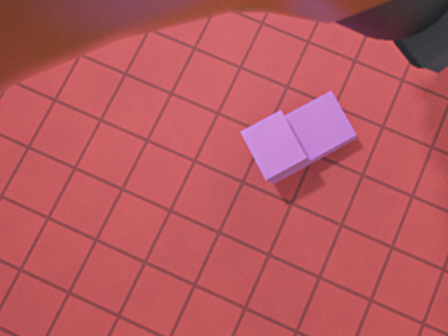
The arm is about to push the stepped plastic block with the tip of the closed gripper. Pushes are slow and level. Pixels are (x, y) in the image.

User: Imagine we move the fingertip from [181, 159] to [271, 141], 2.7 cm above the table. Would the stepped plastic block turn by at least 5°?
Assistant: No
